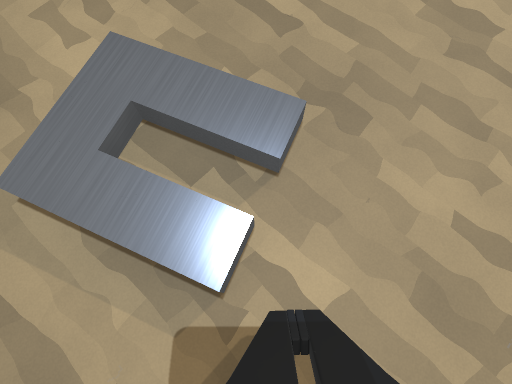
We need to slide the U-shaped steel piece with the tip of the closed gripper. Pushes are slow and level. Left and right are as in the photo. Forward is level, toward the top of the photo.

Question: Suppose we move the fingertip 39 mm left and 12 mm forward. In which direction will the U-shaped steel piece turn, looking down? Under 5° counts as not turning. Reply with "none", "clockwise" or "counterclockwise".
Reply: clockwise

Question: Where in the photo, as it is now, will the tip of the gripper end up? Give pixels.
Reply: [181, 278]

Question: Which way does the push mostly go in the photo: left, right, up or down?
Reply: left

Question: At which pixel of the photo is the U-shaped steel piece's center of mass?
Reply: [153, 146]
